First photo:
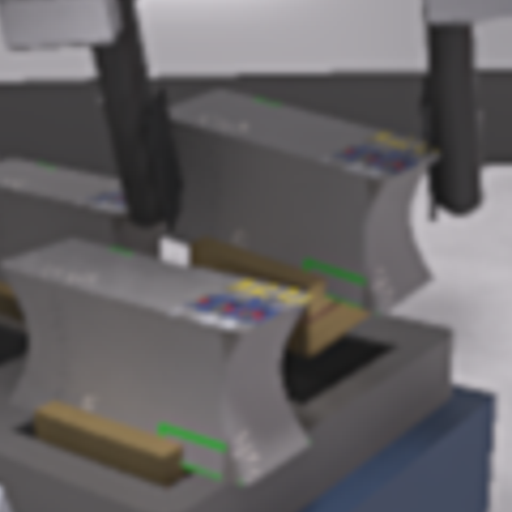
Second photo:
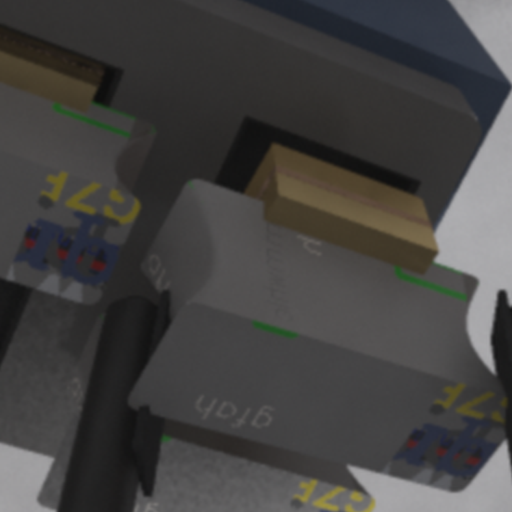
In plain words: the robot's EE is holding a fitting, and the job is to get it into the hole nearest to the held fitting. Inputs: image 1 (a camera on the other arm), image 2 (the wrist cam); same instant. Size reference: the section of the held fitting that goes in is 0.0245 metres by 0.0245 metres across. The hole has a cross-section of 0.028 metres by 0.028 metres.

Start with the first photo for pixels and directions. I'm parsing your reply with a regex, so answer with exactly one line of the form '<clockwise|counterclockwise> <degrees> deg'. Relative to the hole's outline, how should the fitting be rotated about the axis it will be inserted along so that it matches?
counterclockwise 3 deg
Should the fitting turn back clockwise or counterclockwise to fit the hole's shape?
counterclockwise
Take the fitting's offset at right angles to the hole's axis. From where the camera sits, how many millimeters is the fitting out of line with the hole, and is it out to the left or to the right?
2.3 mm, to the right
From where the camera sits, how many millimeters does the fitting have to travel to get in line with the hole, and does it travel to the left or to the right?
2.3 mm, to the left
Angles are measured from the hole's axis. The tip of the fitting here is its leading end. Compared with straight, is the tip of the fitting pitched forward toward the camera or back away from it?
The tip is pitched back away from the camera.
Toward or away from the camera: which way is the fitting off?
Away from the camera
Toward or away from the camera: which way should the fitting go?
Toward the camera
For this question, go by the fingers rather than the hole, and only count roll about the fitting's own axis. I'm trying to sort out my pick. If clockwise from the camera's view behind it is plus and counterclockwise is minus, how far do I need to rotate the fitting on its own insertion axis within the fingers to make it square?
-28°
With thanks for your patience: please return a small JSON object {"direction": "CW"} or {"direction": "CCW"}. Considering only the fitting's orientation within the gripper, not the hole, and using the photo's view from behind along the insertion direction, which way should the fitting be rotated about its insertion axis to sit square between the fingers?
{"direction": "CCW"}
